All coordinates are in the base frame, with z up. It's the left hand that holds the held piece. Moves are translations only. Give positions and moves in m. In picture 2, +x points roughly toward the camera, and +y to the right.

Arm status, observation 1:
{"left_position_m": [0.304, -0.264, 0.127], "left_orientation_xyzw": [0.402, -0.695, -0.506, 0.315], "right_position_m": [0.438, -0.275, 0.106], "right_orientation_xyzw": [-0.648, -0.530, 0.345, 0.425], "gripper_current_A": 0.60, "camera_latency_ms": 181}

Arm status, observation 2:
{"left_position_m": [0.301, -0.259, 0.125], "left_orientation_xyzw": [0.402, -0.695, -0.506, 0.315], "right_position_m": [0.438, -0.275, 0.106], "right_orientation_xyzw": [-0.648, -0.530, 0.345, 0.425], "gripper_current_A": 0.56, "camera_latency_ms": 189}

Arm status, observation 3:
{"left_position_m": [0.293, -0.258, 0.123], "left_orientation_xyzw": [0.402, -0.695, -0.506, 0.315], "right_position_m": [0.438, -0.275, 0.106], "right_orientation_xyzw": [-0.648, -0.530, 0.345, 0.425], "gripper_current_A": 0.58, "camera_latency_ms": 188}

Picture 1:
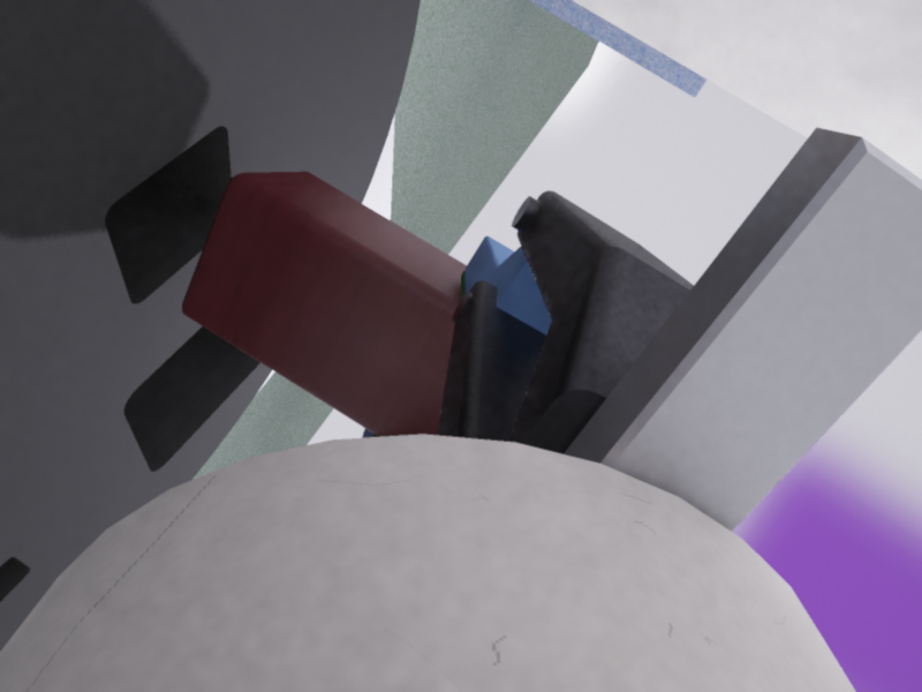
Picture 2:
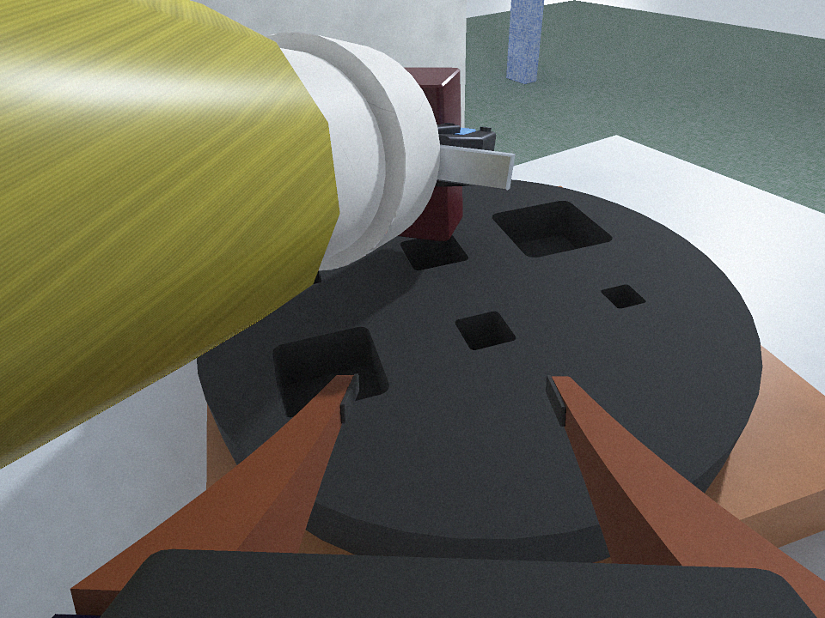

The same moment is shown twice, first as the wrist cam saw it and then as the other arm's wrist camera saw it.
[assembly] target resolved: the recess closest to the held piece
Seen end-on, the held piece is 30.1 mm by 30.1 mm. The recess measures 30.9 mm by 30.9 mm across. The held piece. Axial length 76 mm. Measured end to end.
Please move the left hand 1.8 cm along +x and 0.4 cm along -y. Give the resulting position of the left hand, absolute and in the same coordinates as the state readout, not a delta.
[0.311, -0.262, 0.123]
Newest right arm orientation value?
[-0.648, -0.530, 0.345, 0.425]
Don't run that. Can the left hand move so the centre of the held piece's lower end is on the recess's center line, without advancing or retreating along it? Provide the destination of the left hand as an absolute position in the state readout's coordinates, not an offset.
[0.297, -0.257, 0.123]
